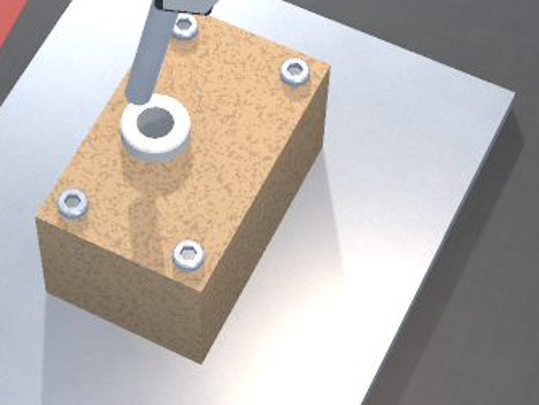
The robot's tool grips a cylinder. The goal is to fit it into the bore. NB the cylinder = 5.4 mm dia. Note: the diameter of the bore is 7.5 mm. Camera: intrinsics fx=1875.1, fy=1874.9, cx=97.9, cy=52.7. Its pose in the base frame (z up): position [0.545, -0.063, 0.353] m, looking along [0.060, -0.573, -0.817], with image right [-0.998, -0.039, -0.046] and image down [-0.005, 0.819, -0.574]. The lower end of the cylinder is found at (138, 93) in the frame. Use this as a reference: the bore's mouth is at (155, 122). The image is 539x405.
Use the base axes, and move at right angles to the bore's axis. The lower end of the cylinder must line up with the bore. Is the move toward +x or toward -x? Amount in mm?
3.3 mm -x

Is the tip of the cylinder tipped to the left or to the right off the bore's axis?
Left

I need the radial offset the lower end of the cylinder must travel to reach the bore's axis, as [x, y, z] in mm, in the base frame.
[-3.3, 3.2, 0.0]

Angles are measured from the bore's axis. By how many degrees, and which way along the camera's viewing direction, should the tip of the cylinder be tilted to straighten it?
2° toward the camera

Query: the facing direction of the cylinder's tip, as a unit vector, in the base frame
[0.19, -0.02, -0.98]

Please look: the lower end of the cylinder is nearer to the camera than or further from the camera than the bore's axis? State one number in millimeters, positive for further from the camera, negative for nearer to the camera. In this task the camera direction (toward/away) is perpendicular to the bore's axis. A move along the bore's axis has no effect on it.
3.4
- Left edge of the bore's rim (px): (136, 123)
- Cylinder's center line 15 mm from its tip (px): (151, 52)
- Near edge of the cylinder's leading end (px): (138, 105)
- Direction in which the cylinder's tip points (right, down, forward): [-0.15, 0.54, 0.83]
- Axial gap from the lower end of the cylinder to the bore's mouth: 5.4 mm
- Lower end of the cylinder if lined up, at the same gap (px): (154, 107)
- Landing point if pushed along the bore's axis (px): (138, 108)
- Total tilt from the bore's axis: 11°
